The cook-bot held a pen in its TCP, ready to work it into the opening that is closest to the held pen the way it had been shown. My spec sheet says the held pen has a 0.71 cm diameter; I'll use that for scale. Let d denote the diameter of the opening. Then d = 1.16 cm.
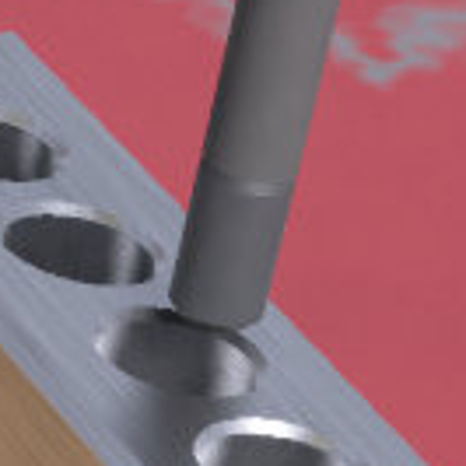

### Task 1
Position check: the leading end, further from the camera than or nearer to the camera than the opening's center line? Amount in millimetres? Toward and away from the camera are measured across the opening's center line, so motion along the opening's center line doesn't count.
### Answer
2.7 mm further
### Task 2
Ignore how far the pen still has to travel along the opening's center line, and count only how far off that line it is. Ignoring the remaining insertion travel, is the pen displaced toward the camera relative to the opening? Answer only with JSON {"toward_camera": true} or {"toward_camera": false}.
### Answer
{"toward_camera": false}
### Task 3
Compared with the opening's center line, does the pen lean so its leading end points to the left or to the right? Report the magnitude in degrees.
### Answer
1° right
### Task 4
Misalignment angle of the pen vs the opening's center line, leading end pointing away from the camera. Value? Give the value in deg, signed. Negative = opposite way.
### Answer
1
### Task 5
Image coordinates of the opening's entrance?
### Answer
(179, 351)
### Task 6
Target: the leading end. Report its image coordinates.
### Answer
(213, 315)
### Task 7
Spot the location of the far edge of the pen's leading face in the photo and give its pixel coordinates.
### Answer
(217, 299)
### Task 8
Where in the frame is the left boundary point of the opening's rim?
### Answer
(102, 330)
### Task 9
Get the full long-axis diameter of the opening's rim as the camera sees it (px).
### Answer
161
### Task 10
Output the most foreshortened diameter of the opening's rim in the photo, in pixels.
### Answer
71
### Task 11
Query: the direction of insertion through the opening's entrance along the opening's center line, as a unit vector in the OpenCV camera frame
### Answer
[-0.19, 0.86, 0.47]
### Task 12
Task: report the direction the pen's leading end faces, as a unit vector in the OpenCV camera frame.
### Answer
[-0.16, 0.86, 0.48]
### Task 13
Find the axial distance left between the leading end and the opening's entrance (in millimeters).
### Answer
2.2
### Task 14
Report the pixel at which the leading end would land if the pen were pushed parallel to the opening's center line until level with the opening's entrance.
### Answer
(206, 341)
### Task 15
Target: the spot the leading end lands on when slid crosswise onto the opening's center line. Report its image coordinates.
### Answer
(186, 324)
